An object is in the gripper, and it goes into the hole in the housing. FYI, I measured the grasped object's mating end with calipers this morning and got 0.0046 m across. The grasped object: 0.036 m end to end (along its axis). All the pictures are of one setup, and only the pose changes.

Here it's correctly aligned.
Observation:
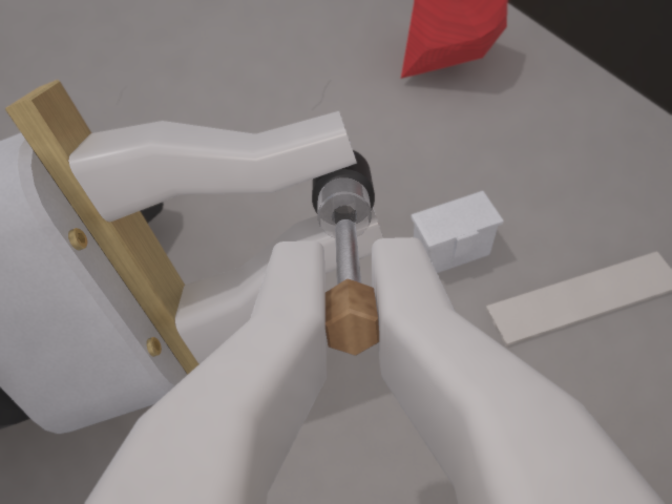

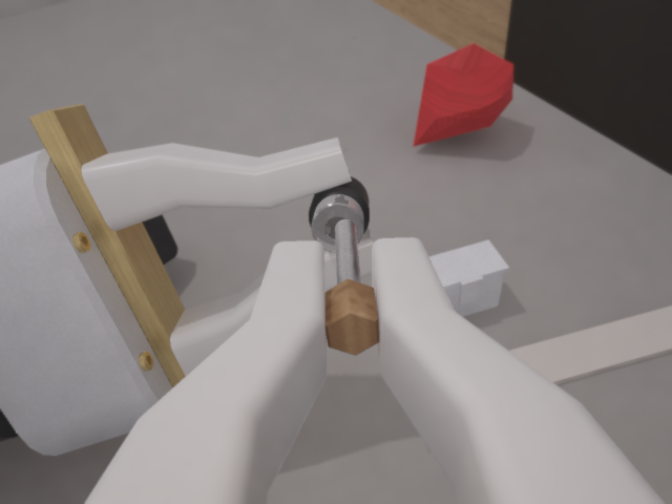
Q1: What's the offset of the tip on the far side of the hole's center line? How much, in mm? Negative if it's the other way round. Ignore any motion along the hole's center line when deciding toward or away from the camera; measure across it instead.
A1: -3

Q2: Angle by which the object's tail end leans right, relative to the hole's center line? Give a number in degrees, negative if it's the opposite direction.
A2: 4
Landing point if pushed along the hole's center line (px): [346, 218]

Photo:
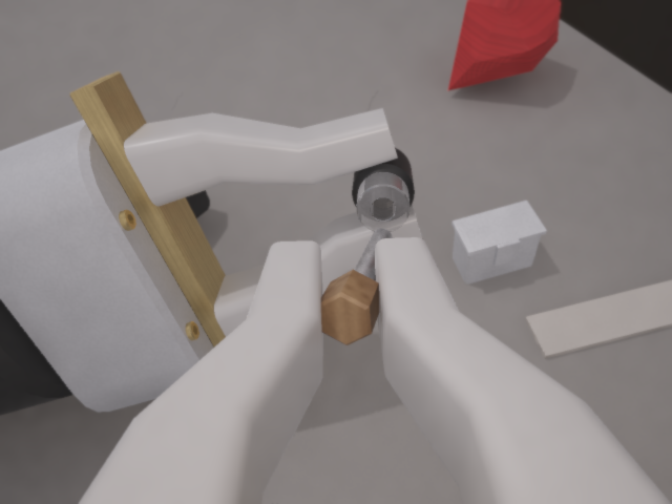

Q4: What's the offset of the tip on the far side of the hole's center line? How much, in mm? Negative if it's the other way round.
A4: 3

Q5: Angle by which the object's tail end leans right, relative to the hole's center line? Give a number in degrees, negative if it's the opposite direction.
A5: -10
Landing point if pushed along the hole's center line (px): [382, 222]

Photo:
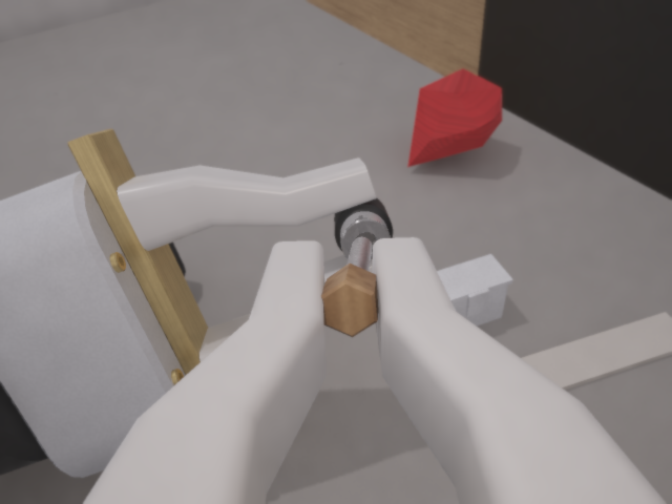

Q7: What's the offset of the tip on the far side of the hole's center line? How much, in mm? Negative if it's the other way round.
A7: -3

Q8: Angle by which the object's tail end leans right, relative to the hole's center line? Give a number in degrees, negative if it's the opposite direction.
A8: -6
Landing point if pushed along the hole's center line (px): [359, 232]
